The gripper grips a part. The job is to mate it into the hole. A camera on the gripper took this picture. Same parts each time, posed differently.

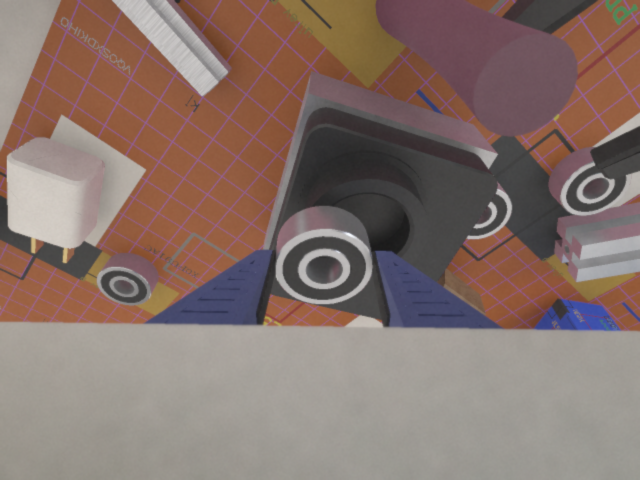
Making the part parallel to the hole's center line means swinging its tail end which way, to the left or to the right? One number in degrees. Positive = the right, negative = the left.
-3

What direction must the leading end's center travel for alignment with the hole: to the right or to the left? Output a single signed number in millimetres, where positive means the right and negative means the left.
11.9

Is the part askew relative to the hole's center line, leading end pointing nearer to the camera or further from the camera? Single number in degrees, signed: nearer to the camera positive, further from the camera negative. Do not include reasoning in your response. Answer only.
0
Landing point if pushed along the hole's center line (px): (322, 235)
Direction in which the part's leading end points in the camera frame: [-0.03, -0.59, 0.80]

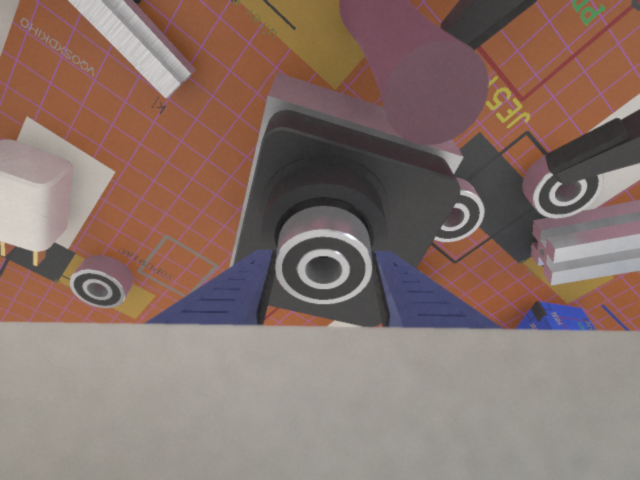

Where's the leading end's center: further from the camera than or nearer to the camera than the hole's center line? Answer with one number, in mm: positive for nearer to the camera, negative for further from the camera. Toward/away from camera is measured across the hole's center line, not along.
0.0

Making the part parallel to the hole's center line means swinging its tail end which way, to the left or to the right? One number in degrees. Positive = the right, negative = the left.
0

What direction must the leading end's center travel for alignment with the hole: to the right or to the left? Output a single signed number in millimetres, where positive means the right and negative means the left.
0.0

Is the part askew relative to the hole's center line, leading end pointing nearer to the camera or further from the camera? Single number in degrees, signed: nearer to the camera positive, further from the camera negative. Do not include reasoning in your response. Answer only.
0
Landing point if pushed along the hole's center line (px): (324, 239)
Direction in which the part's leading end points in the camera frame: [0.02, -0.60, 0.80]

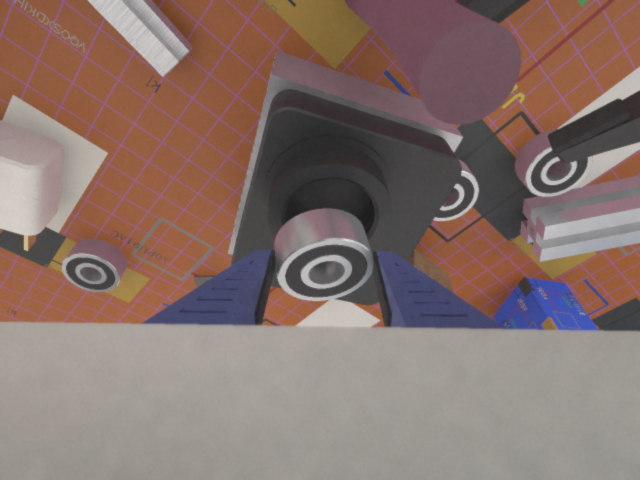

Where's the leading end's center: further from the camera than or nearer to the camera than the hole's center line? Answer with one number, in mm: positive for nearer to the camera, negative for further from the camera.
-2.2

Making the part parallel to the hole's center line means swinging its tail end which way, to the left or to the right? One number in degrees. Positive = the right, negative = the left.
-7

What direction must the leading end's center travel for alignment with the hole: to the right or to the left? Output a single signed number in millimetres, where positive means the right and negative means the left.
3.3

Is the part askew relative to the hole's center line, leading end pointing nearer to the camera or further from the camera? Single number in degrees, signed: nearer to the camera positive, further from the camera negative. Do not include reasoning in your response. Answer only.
8
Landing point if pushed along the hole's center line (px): (319, 226)
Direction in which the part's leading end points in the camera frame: [-0.16, -0.72, 0.67]

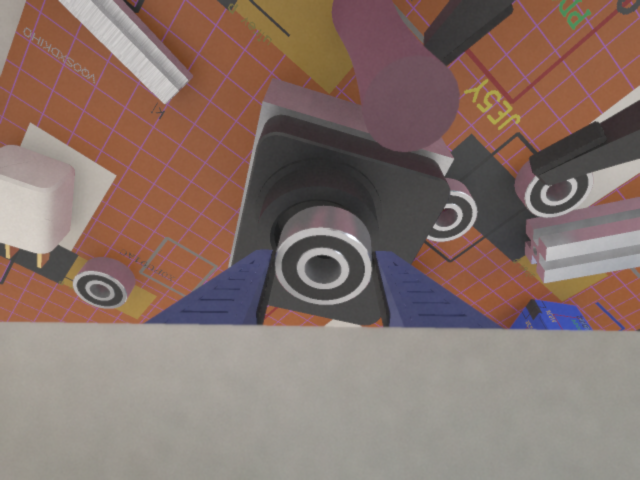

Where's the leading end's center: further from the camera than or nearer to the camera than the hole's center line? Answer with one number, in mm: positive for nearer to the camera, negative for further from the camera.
2.1

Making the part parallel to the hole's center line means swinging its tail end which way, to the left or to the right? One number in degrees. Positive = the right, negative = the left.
3

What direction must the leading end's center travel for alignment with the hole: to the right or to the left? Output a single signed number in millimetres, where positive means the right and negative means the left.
-2.1

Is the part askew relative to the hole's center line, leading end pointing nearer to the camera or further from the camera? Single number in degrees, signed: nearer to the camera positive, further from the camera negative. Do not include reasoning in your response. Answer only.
-2
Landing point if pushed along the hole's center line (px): (325, 234)
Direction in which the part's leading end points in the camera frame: [0.07, -0.57, 0.82]

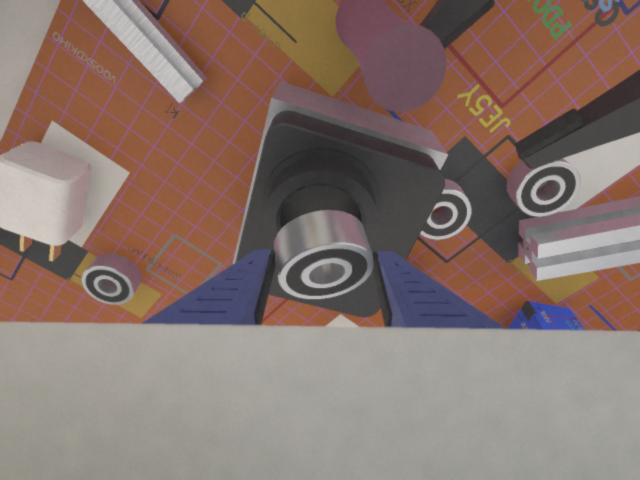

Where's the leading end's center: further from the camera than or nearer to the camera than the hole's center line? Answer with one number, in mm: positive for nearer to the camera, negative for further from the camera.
3.3

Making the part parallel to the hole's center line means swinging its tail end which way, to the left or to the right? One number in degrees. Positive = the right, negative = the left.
-12

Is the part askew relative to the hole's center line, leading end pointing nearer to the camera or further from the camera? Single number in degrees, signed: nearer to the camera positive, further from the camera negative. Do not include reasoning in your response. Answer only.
18
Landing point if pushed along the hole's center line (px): (320, 215)
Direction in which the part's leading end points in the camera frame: [-0.18, -0.77, 0.61]

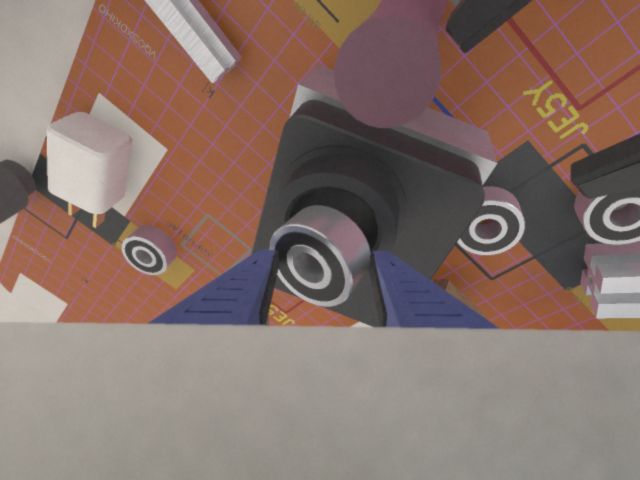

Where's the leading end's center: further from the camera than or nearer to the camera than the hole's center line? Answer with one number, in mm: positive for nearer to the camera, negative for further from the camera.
-2.1

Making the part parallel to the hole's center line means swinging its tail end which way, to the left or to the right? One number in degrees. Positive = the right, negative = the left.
17

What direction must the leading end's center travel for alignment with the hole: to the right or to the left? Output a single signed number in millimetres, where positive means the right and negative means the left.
-0.7
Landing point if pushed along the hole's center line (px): (332, 237)
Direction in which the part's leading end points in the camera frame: [0.52, -0.50, 0.69]

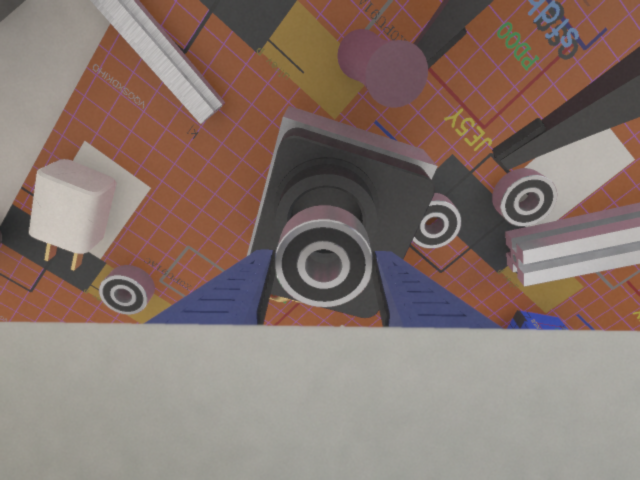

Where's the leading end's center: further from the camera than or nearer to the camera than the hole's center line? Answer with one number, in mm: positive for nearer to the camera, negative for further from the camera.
5.8

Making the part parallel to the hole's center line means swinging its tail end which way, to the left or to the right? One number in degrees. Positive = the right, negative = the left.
1

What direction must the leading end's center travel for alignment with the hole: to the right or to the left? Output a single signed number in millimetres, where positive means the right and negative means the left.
0.6

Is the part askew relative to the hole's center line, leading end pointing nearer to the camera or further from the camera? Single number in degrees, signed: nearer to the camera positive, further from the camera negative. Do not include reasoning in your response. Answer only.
-3
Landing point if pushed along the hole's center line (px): (324, 207)
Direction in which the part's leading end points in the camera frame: [0.03, -0.41, 0.91]

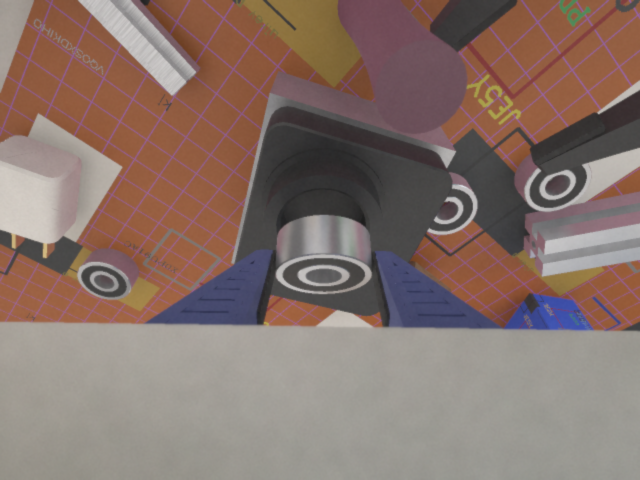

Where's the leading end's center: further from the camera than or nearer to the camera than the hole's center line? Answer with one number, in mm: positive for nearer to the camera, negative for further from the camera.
3.3

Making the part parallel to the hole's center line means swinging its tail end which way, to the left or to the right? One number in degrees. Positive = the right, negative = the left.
-1

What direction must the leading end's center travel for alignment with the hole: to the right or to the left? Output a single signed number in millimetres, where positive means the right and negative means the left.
-0.2

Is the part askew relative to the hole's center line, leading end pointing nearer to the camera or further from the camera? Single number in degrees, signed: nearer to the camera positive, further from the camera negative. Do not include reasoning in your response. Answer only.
24
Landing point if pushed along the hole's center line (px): (323, 220)
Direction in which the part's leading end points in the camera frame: [0.00, -0.87, 0.49]
